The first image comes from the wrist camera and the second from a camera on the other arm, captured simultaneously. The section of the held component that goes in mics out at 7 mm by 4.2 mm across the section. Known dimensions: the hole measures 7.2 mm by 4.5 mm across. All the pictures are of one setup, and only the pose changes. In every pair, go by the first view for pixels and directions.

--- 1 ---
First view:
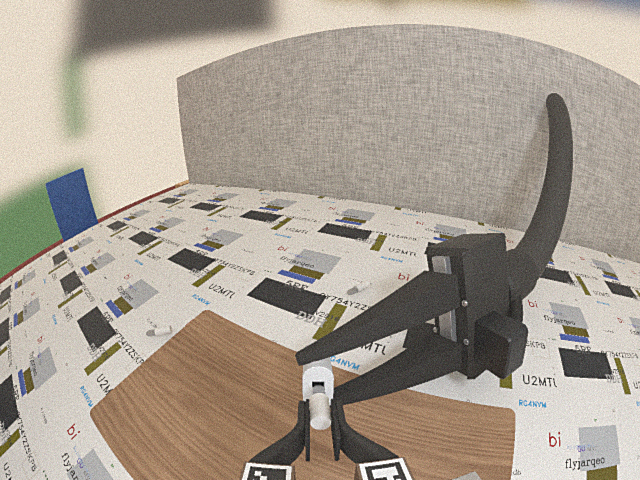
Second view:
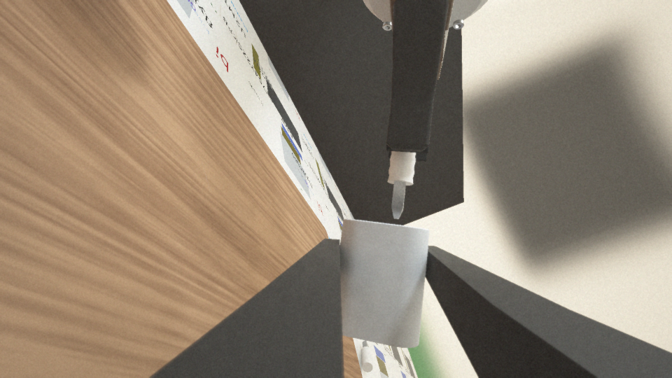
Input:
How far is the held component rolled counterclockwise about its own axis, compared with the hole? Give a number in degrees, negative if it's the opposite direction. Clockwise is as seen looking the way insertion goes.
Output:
0

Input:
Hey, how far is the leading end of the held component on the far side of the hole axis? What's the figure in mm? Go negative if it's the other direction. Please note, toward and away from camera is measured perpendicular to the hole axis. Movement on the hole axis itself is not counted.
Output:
0.0

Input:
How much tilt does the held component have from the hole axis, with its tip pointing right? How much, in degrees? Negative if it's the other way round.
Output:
0

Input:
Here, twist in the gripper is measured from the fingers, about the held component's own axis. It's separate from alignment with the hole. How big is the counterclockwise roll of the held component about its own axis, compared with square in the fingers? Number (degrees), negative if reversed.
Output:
0

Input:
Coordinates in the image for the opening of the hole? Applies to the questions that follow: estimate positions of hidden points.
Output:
(318, 384)

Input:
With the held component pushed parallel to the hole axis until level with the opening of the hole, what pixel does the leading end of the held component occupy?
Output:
(318, 384)

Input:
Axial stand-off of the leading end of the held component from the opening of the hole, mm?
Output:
2.7 mm

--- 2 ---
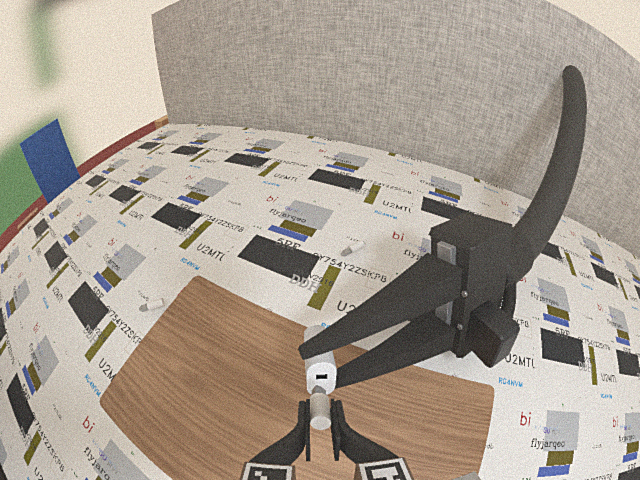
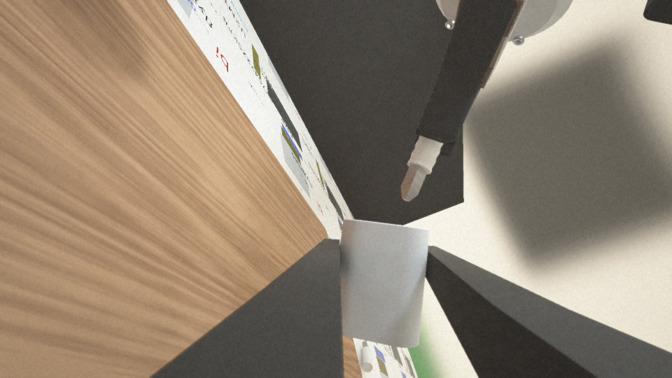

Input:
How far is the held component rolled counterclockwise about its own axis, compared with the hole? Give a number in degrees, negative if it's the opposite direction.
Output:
-30

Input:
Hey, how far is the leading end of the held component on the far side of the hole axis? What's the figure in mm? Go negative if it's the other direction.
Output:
-2.9

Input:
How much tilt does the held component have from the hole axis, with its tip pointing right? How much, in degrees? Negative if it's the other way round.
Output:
2

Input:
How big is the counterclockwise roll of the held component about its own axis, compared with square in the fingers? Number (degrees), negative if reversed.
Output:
-30

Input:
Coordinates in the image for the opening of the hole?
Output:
(321, 376)

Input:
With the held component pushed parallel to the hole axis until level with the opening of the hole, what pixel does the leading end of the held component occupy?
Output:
(316, 374)

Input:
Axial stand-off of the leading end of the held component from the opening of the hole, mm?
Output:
10.7 mm

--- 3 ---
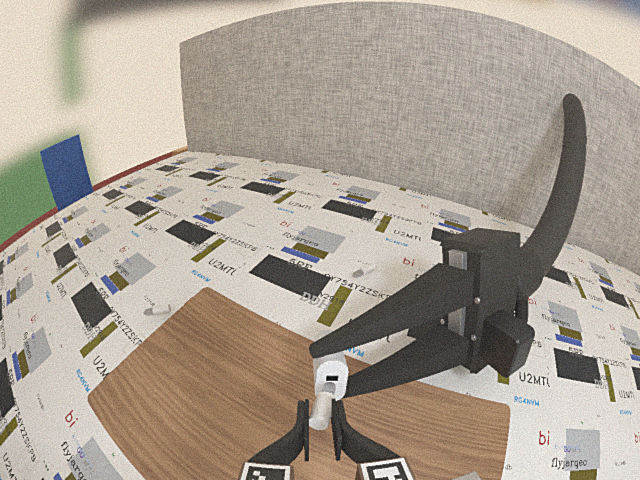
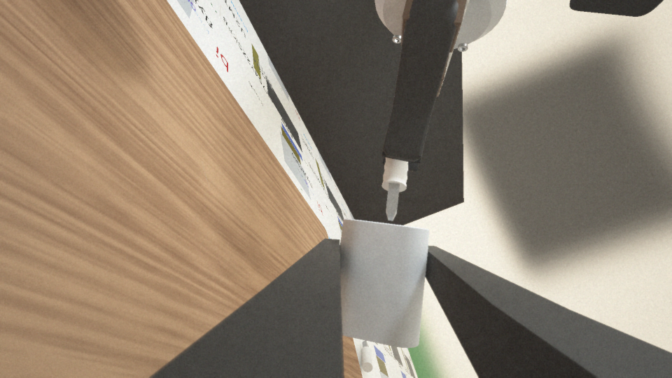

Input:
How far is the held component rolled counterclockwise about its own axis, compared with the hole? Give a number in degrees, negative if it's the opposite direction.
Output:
3

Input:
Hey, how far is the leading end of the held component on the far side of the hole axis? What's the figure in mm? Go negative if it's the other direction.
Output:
2.0

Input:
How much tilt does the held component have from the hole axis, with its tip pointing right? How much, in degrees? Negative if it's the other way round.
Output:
16

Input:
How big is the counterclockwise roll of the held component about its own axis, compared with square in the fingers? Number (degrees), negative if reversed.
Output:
0

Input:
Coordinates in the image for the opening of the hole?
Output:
(332, 378)

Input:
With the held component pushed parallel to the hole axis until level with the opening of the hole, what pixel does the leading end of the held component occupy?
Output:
(330, 381)

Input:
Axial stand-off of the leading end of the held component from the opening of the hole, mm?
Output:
2.2 mm

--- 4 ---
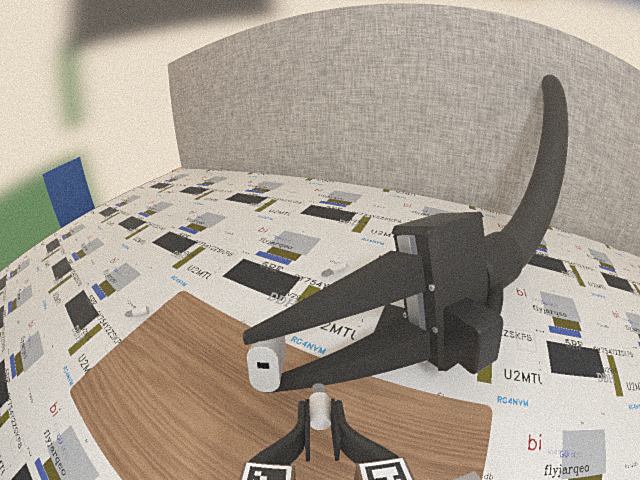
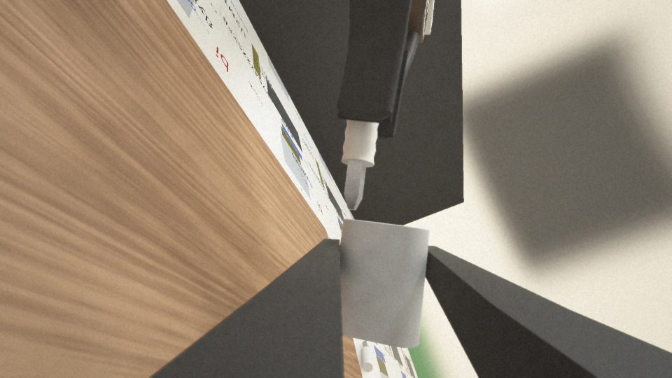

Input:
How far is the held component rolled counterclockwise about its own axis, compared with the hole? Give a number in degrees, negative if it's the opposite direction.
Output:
-1

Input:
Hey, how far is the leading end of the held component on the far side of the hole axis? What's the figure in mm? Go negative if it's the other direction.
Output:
7.3

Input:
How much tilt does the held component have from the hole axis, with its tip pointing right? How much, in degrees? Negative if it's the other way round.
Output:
0

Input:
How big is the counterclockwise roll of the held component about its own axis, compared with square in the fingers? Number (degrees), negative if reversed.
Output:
-1

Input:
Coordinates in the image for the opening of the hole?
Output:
(263, 365)

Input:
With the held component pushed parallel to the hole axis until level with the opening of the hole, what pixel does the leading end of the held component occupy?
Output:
(318, 382)

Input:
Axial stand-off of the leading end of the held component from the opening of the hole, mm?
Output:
1.8 mm
